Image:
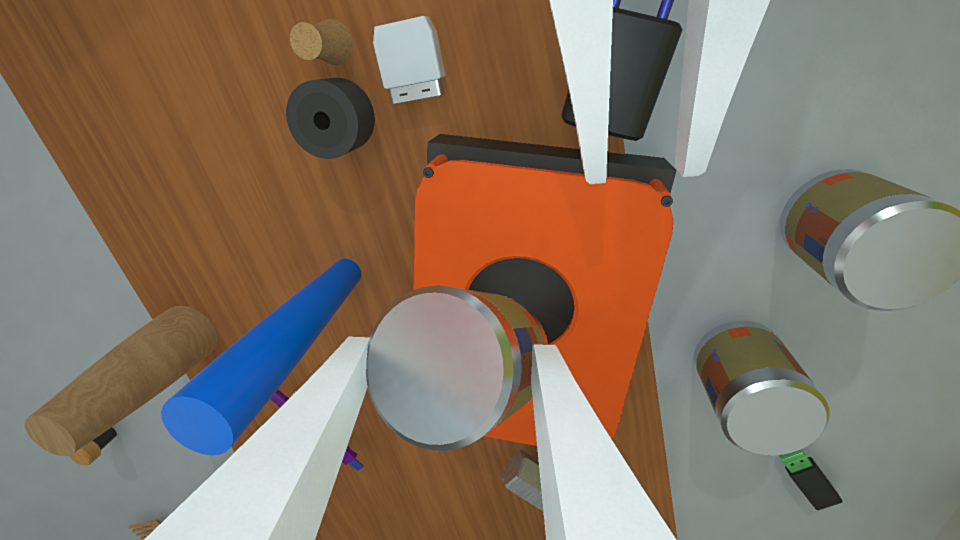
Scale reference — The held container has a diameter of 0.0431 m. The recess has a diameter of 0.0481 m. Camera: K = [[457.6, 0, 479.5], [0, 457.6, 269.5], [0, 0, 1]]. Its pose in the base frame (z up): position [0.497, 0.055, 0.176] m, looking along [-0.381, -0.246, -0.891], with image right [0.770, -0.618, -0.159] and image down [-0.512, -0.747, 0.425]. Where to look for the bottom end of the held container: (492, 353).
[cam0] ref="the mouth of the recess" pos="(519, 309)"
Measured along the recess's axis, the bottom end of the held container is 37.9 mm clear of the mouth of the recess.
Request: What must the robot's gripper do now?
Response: Tilt the held container's tail end 15° right and 29° farther from the camera, pivoting on its leading end. Move the held container 7.2 mm right and 1.8 mm farther from the camera. Then push it straight in.

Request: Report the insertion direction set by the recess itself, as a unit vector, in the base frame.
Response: [0.00, 0.00, -1.00]

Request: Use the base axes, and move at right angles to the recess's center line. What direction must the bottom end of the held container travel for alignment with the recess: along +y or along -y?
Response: -y

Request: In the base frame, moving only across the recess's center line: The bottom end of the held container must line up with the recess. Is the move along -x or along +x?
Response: +x

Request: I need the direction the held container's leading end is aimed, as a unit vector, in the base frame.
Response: [-0.15, -0.51, -0.85]
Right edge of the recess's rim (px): (573, 320)
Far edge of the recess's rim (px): (509, 353)
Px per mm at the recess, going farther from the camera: 2.0
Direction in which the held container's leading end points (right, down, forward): [0.33, 0.10, 0.94]
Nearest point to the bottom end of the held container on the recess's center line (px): (510, 361)
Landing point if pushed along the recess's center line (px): (503, 302)
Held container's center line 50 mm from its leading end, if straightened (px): (467, 462)
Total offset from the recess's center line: 7.4 mm
